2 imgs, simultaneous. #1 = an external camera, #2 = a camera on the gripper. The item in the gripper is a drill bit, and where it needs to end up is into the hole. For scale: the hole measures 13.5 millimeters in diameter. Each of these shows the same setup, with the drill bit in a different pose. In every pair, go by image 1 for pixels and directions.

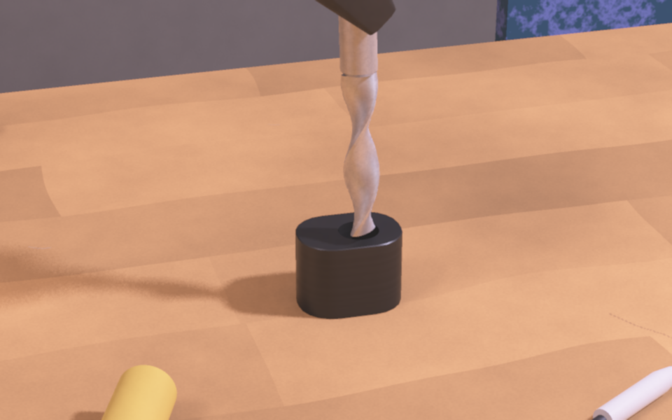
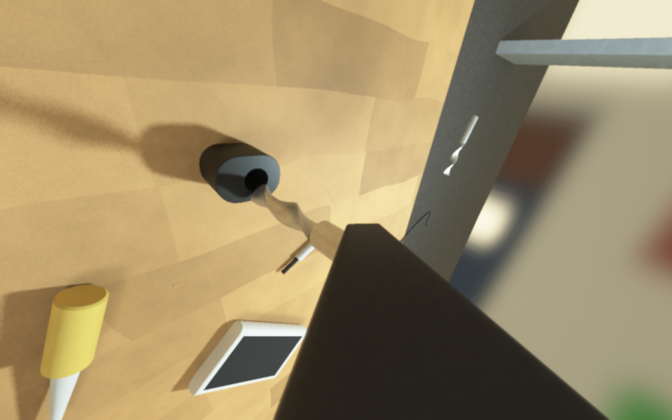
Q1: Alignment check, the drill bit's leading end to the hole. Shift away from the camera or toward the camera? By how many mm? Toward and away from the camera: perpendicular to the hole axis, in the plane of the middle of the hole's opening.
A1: 6.0 mm away
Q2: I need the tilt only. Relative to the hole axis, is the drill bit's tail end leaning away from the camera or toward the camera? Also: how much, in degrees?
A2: 5° away
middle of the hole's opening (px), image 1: (358, 230)
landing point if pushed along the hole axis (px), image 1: (362, 238)
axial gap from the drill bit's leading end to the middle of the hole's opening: 3.0 mm

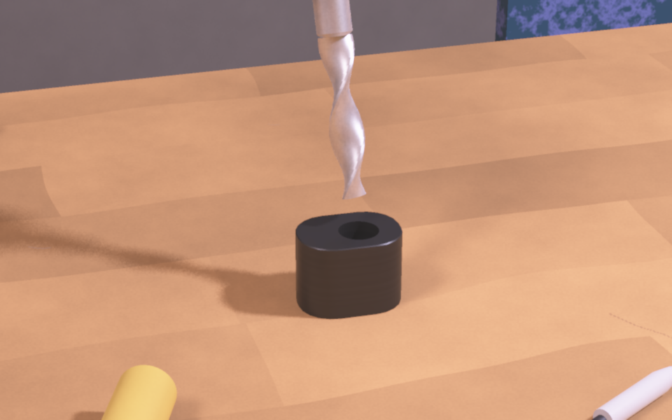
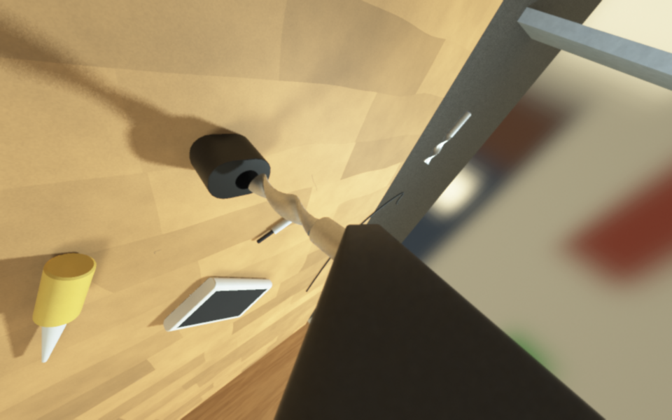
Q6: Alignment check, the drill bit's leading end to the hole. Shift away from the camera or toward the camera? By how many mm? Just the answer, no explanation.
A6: 6.0 mm toward
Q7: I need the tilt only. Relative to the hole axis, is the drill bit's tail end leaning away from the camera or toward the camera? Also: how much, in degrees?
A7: 17° away
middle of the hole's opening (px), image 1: (358, 230)
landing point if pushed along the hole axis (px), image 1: (354, 222)
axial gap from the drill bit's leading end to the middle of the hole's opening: 9.5 mm

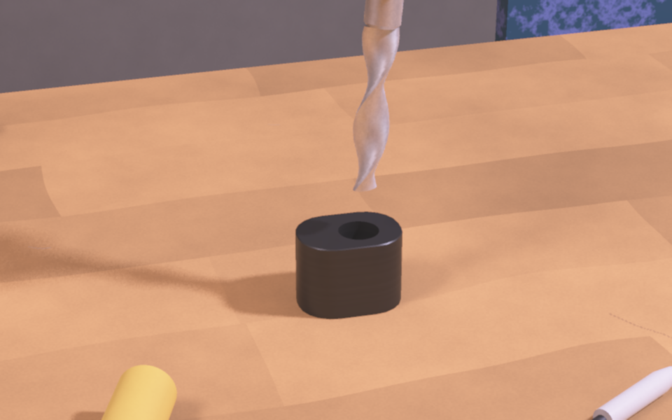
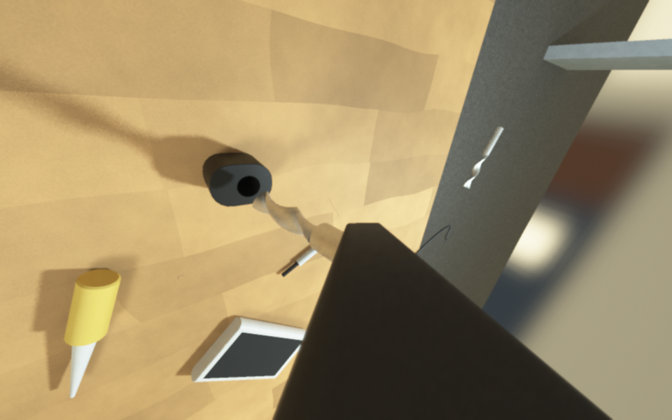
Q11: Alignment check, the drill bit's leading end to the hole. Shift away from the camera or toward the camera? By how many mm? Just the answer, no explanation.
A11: 1.2 mm away
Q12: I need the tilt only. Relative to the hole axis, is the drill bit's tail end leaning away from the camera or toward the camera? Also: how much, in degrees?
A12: 8° away
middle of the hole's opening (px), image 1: (358, 230)
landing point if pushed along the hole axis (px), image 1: (364, 232)
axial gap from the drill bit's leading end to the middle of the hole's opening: 15.9 mm

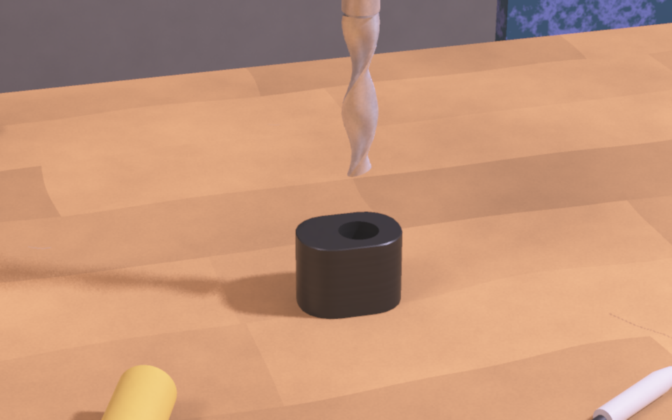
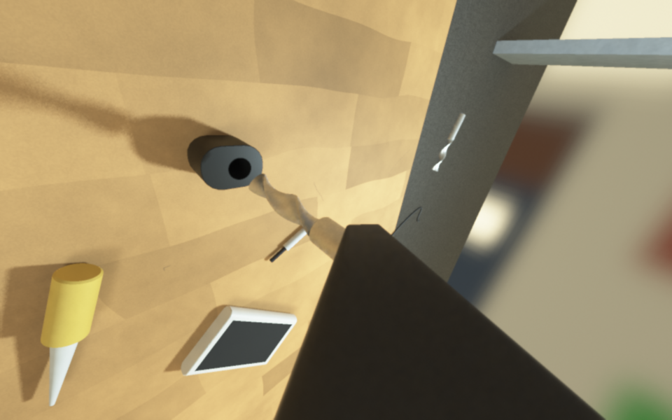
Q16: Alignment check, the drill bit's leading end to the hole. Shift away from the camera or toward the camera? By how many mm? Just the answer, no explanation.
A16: 0.0 mm
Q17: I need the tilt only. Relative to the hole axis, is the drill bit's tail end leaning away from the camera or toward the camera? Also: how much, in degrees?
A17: 0°
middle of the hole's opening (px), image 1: (358, 230)
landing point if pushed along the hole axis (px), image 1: (358, 230)
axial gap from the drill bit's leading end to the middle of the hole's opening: 21.4 mm

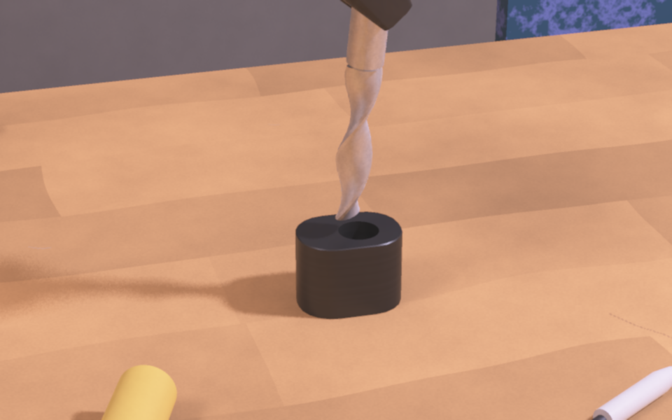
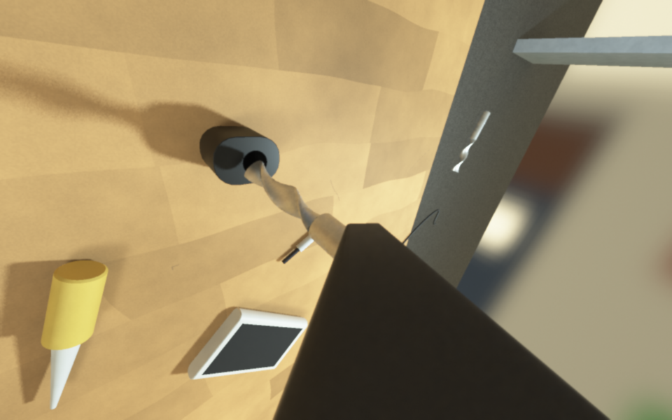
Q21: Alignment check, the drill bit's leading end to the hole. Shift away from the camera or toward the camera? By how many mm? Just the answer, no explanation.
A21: 1.7 mm away
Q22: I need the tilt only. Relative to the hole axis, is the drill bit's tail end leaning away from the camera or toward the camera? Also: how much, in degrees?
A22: 4° toward
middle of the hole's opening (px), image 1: (358, 230)
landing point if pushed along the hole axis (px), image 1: (347, 232)
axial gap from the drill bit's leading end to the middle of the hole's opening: 7.0 mm
